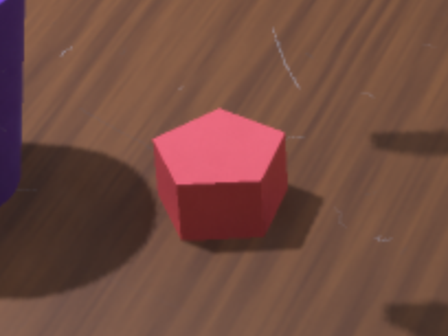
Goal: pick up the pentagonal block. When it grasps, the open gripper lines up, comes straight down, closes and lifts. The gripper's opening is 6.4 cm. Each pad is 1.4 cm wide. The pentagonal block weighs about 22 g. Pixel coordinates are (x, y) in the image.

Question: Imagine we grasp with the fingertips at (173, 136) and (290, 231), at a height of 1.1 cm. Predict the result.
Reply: It's held firmly, and lifts cleanly.
